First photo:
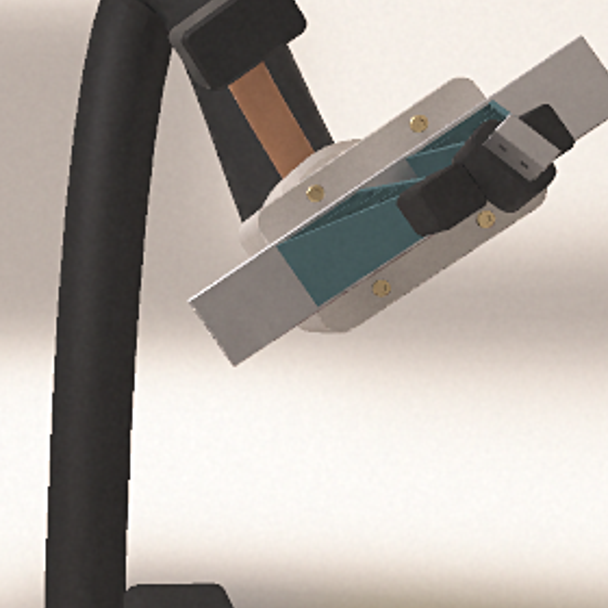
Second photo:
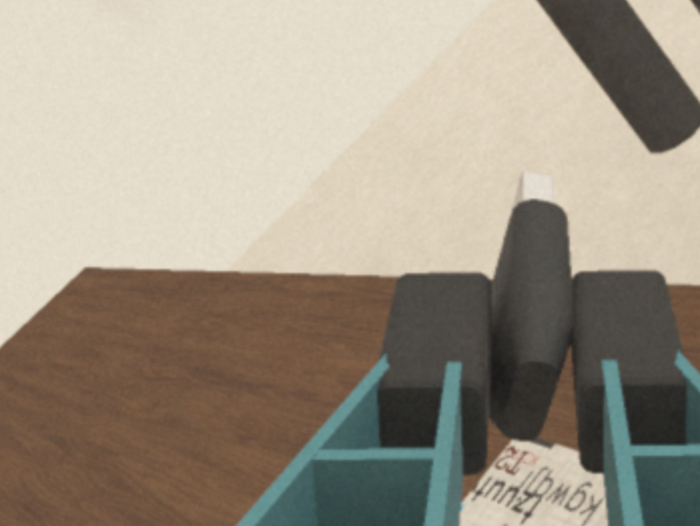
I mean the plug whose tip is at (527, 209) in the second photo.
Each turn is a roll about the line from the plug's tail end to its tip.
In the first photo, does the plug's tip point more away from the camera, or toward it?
toward

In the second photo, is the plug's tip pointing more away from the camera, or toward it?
away

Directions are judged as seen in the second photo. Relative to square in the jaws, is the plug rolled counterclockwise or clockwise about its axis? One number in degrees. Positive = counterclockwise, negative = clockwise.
-14

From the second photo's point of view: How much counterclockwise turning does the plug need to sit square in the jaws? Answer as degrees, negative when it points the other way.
14

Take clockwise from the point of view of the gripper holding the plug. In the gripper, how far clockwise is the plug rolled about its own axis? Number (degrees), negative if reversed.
14
